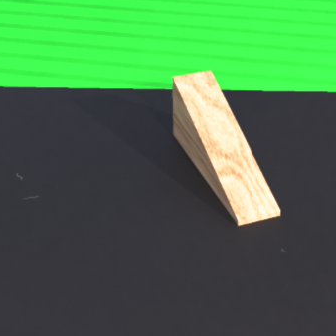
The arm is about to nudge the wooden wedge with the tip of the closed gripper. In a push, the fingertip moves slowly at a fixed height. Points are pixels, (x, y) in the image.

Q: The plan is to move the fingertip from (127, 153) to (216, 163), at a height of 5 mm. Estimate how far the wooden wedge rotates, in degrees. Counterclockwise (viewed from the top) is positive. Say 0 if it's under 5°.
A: 22
